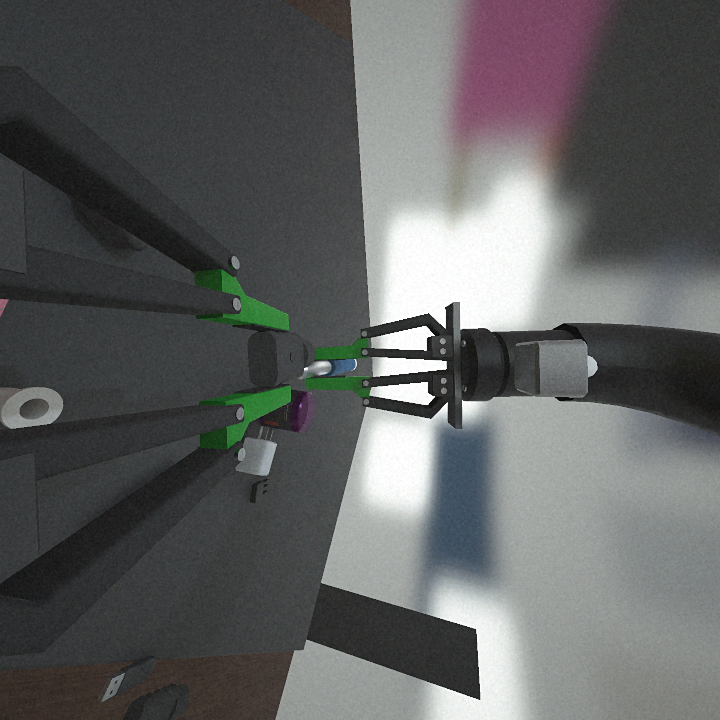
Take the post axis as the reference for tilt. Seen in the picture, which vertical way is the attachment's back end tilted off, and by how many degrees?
Down, 3.4°
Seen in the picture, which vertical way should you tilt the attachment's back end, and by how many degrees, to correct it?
Up, 3.4°
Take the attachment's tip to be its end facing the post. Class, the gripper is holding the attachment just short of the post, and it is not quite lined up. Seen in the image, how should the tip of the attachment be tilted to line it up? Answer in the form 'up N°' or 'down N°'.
down 3.4°
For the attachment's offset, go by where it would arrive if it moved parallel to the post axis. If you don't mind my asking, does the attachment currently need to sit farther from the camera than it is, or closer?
farther
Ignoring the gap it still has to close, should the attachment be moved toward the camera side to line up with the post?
No
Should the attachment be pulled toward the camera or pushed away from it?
pushed
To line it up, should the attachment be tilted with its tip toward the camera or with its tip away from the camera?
Tilt it 7.6° with its tip toward the camera.
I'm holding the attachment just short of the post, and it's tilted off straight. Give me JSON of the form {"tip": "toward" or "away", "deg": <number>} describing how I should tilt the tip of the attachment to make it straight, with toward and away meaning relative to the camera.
{"tip": "toward", "deg": 7.6}
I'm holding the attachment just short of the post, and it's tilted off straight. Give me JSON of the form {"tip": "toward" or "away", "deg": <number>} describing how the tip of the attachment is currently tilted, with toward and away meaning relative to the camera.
{"tip": "away", "deg": 7.6}
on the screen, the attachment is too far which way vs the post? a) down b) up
b
